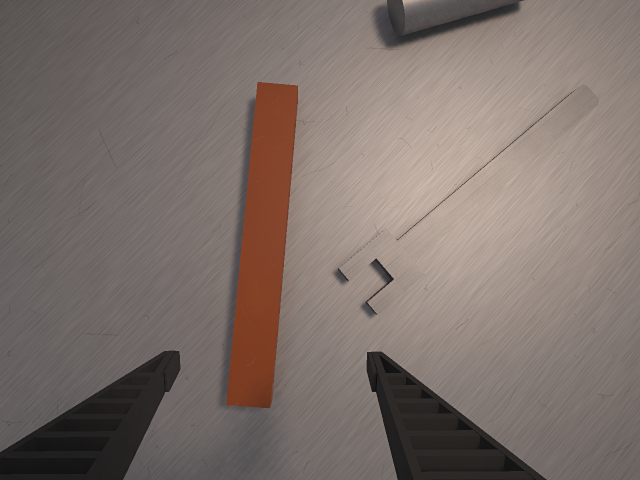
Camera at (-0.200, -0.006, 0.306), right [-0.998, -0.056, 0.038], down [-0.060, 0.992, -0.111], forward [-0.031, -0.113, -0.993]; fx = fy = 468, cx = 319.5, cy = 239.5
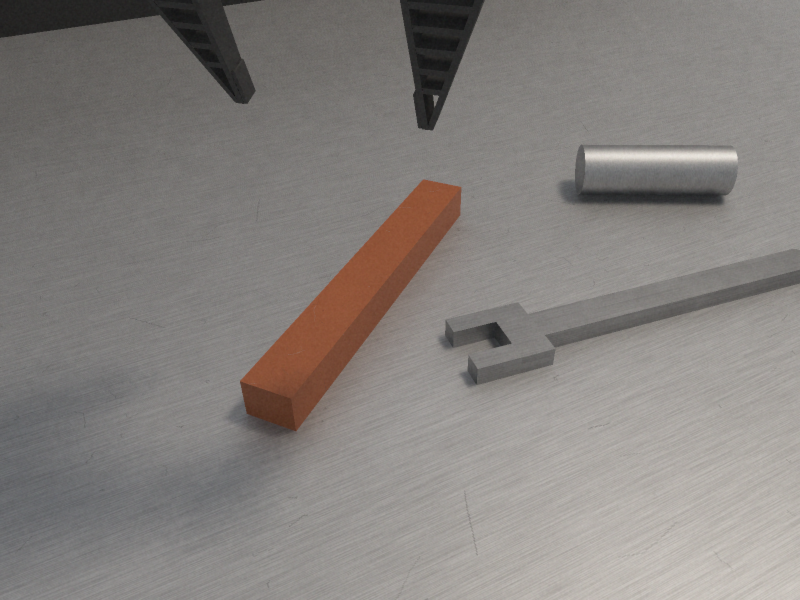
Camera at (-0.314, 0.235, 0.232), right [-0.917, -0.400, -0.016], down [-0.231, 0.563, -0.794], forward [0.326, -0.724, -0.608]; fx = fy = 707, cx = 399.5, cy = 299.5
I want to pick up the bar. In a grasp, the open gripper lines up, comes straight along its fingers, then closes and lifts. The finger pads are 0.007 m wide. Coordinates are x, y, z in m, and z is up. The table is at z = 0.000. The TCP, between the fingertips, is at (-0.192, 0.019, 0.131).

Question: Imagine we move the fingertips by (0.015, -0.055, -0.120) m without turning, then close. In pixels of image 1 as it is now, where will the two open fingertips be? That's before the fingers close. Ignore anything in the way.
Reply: (212, 242) and (320, 244)

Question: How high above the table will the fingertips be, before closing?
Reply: 0.011 m

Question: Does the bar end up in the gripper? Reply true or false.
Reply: true

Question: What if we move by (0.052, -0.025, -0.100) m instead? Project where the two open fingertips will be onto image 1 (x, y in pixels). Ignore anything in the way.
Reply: (139, 285) and (257, 286)

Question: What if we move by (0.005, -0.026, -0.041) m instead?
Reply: (198, 287) and (346, 288)
